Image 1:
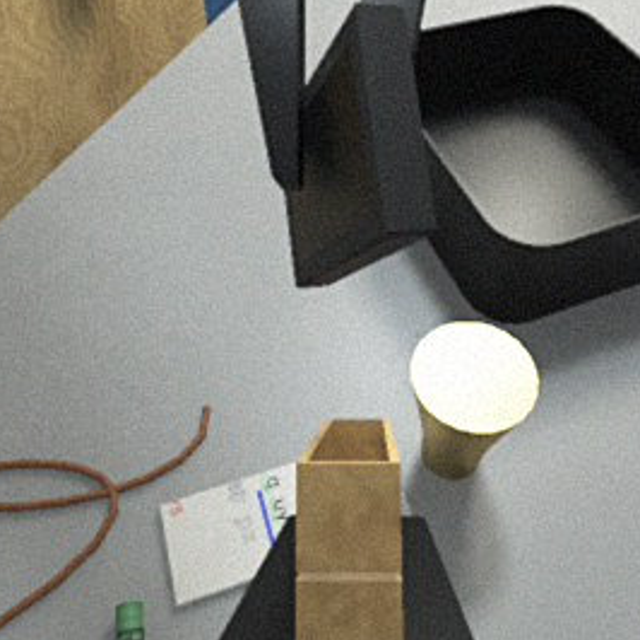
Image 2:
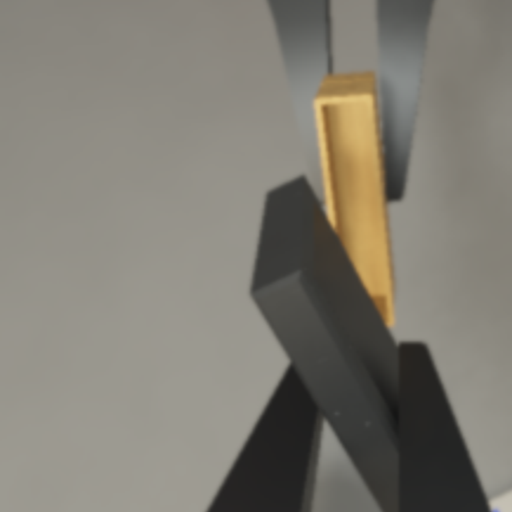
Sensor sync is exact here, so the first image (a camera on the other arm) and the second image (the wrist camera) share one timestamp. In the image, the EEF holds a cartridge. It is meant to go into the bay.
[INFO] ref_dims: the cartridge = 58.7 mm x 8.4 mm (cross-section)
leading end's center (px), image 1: (352, 267)
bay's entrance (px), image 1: (354, 434)
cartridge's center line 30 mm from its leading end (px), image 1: (332, 117)
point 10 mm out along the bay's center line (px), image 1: (354, 378)
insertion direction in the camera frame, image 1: [0.01, 0.99, -0.14]
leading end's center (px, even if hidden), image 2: (349, 296)
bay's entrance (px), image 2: (356, 218)
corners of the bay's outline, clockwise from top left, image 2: (320, 104), (366, 100), (388, 321), (347, 324)
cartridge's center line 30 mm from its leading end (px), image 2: (359, 396)
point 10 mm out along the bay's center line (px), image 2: (353, 237)
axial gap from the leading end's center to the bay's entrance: 30.8 mm
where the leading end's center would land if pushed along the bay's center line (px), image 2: (358, 227)
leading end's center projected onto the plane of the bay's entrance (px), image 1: (353, 433)
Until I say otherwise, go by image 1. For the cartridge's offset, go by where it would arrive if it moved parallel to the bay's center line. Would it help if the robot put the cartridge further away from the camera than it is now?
No
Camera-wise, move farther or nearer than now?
Nearer
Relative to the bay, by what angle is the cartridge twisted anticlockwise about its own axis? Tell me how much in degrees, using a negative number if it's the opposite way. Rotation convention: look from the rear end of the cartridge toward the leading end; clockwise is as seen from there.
19.9
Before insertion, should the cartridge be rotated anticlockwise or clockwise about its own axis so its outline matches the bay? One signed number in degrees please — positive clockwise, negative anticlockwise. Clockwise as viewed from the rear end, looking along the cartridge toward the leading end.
19.9
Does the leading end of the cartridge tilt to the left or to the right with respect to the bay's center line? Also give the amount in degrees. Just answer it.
right, 7.0°
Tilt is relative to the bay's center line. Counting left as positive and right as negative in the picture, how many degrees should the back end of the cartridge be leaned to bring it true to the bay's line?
-7.0°
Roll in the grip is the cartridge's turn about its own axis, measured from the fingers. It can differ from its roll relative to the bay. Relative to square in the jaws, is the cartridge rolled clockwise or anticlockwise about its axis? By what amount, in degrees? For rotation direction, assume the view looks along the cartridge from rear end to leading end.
anticlockwise, 24.8°
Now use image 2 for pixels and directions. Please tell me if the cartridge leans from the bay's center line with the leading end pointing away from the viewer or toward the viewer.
away
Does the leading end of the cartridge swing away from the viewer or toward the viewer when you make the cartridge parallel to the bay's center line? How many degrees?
toward, 1.7°
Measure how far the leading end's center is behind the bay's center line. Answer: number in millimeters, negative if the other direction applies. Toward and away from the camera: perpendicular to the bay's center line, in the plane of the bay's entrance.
2.5
